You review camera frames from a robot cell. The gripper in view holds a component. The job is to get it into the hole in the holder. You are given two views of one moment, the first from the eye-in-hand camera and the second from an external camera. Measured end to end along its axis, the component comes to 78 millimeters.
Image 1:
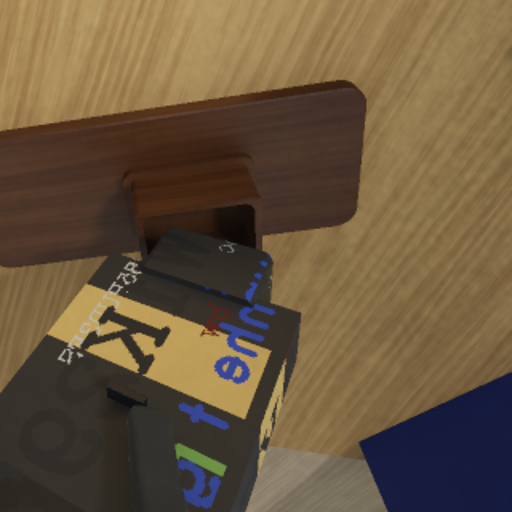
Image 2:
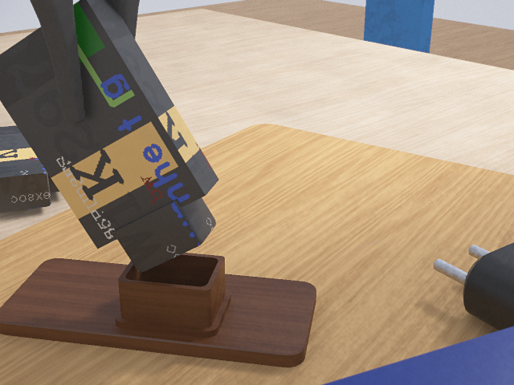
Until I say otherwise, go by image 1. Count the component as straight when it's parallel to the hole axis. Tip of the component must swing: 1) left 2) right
1
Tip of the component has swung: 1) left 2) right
2
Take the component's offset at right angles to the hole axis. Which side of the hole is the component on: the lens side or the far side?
the far side
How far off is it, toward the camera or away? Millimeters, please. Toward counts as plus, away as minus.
-1.5 mm
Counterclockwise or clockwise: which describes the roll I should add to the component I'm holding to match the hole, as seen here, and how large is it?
Counterclockwise, 3°.
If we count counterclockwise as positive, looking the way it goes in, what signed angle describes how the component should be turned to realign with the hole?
3°
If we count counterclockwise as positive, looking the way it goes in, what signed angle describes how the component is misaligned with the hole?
-3°
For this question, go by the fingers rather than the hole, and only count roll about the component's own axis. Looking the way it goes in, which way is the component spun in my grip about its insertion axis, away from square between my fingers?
Counterclockwise
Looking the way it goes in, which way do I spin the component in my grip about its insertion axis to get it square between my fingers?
Clockwise
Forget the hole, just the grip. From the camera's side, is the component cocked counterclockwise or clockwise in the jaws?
counterclockwise
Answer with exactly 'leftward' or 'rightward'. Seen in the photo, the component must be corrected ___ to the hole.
leftward
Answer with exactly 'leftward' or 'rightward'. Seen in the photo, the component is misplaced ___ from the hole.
rightward
